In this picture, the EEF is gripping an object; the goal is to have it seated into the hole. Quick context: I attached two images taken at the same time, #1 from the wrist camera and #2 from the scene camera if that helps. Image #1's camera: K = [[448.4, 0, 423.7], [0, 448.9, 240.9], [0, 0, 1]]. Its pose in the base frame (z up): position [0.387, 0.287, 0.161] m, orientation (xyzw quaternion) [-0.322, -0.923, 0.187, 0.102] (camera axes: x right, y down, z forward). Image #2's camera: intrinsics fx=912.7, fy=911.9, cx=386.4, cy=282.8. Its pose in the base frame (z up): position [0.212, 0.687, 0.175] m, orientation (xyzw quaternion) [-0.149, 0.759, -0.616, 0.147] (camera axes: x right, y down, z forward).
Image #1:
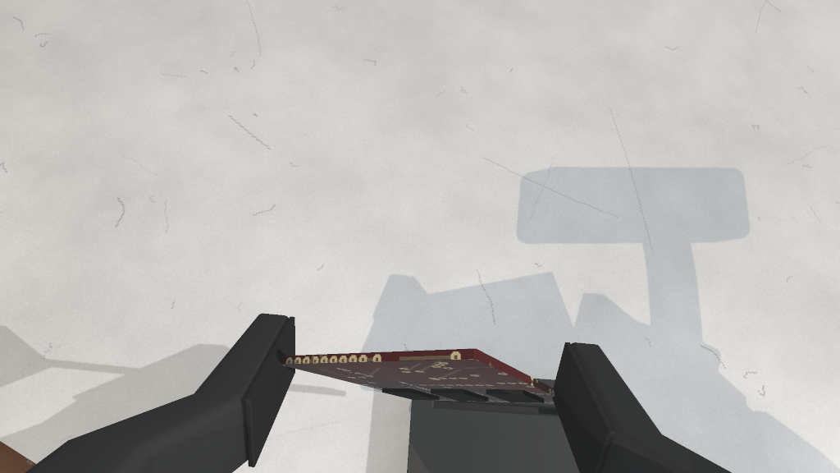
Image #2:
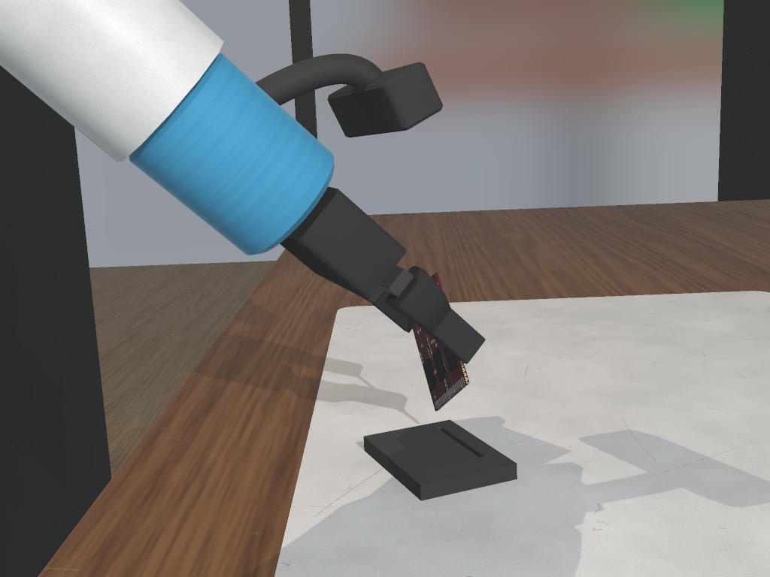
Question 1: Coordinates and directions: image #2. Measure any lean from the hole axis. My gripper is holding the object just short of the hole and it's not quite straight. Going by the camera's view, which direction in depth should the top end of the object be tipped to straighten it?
Toward the camera
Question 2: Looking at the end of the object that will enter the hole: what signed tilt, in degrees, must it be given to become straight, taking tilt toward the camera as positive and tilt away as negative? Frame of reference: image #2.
-32°
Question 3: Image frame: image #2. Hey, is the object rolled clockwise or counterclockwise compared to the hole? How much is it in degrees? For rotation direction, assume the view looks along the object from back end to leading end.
1 deg clockwise
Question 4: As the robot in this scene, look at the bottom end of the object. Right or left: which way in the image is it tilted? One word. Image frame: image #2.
right
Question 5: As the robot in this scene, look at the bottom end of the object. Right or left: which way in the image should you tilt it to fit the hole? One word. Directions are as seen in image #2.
left
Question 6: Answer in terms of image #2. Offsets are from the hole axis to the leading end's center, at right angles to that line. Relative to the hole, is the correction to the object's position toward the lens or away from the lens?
Toward the lens
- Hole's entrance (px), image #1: [503, 407]
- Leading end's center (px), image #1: [490, 398]
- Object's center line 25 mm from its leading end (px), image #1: [447, 384]
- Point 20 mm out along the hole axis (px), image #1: [520, 401]
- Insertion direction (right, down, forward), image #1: [-0.07, 0.41, 0.91]
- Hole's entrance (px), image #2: [459, 440]
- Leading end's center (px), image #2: [451, 397]
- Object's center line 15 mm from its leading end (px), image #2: [443, 368]
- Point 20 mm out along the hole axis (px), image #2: [458, 400]
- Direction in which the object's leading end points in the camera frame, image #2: [0.24, 0.90, -0.36]
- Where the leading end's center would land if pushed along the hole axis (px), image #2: [452, 435]
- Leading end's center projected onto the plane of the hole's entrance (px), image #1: [478, 404]
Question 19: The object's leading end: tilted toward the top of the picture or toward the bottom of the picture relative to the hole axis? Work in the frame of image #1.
Down
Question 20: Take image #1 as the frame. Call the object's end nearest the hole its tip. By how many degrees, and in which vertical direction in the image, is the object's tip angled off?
3° down
